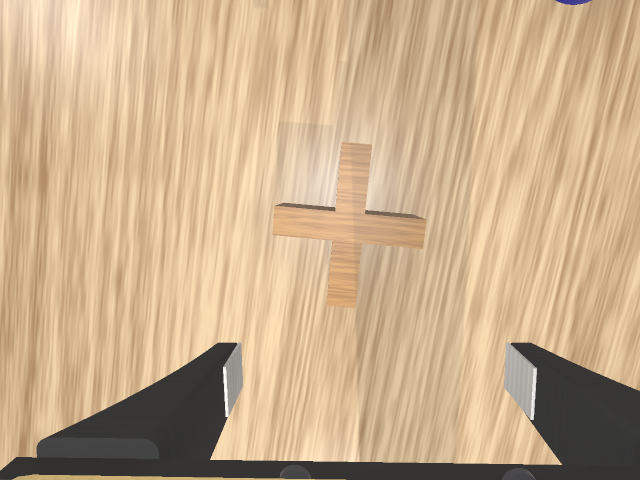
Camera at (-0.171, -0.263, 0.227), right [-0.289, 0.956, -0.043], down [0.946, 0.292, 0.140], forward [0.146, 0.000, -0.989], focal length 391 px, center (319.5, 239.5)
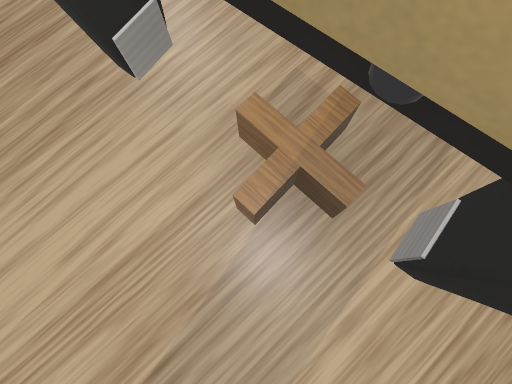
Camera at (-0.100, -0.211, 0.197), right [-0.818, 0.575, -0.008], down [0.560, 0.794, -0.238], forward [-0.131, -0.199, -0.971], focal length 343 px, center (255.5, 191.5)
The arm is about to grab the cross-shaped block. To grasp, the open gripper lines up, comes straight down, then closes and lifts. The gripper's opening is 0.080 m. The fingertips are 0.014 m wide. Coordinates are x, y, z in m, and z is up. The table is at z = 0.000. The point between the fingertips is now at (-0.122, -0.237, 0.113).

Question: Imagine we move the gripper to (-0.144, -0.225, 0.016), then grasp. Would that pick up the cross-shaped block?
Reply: Yes

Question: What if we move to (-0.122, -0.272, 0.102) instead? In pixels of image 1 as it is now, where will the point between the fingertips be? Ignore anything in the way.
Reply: (268, 319)

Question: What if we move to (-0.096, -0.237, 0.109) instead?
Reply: (346, 431)
